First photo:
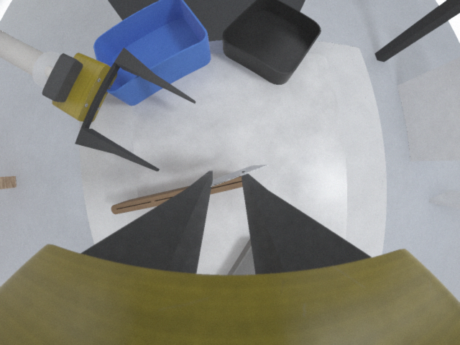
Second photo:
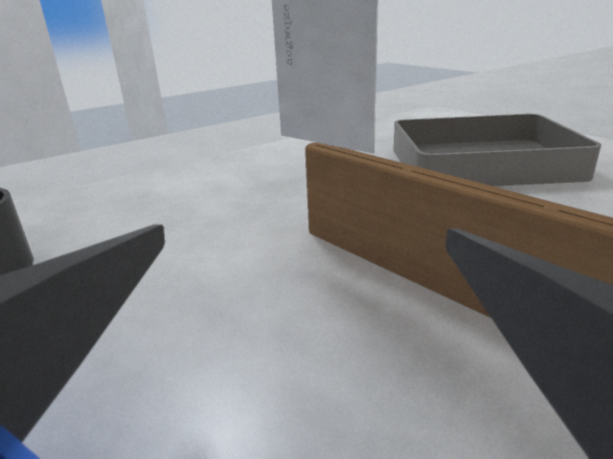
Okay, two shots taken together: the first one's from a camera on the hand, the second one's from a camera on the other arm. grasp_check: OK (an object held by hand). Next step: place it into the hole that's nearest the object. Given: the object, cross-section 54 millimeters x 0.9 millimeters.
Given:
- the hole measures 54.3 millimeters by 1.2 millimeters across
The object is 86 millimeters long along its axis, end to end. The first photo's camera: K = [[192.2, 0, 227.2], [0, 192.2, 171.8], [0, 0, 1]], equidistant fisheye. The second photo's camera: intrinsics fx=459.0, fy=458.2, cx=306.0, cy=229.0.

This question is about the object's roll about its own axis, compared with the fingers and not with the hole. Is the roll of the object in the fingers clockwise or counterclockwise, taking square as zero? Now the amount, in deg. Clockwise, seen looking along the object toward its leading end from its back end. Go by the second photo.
21° counterclockwise
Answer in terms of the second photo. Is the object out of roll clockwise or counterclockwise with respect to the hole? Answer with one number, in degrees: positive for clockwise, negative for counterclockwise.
-7
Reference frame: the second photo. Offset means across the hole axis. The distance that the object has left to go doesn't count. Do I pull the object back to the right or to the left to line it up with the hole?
right
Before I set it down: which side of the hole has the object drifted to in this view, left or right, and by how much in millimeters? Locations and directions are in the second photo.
Left, 14.4 millimeters
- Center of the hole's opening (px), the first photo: (223, 185)
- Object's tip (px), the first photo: (228, 174)
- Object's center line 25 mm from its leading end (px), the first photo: (228, 175)
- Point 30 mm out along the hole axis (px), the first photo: (222, 188)
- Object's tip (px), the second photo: (324, 143)
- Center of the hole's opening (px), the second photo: (355, 155)
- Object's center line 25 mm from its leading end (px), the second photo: (322, 87)
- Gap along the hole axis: 6.7 mm
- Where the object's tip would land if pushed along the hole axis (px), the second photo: (324, 157)
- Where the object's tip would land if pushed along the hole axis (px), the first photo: (228, 174)
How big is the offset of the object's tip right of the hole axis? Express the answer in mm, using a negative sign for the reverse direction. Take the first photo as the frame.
6.2
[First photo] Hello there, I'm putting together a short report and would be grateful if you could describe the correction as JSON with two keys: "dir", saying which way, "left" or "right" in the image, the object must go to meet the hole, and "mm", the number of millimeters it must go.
{"dir": "left", "mm": 6.2}
